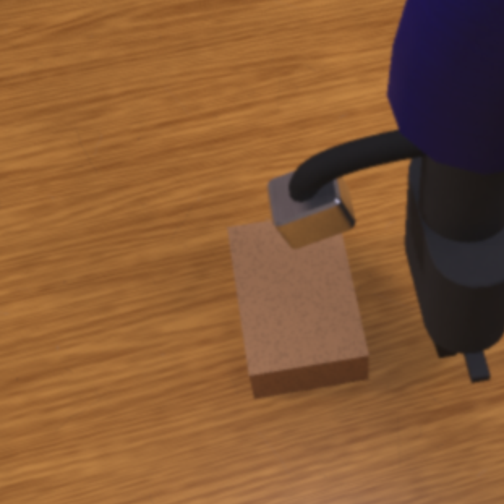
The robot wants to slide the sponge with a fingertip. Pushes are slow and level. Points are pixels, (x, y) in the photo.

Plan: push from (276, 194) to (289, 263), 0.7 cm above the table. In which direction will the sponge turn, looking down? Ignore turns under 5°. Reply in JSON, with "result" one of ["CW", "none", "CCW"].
{"result": "none"}

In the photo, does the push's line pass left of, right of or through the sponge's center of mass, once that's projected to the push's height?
Through it

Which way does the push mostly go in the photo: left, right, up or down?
down
